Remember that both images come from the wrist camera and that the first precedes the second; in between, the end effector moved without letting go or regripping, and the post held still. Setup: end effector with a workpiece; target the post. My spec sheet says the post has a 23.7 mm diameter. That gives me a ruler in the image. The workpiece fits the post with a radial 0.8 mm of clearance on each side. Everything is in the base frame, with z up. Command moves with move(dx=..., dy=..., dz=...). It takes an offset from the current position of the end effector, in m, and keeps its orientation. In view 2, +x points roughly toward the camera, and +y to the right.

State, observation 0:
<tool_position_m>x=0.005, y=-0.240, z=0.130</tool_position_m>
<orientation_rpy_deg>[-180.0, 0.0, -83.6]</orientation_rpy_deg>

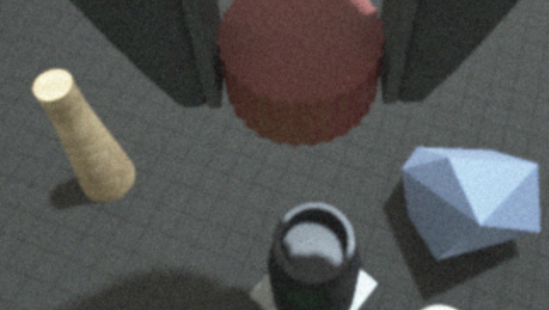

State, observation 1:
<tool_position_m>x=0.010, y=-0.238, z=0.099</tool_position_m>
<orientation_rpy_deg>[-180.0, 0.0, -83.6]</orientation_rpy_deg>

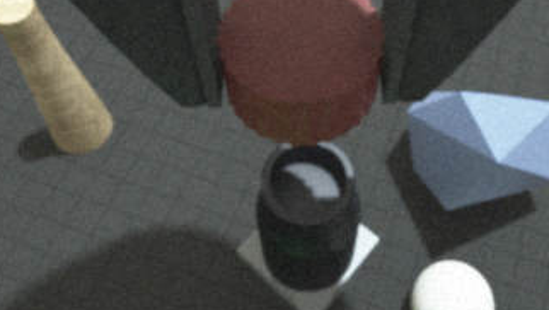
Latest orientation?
[-180.0, 0.0, -83.6]

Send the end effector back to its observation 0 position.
move(dx=-0.005, dy=-0.002, dz=0.031)

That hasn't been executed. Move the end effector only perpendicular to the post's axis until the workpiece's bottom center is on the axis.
move(dx=0.000, dy=0.001, dz=0.000)
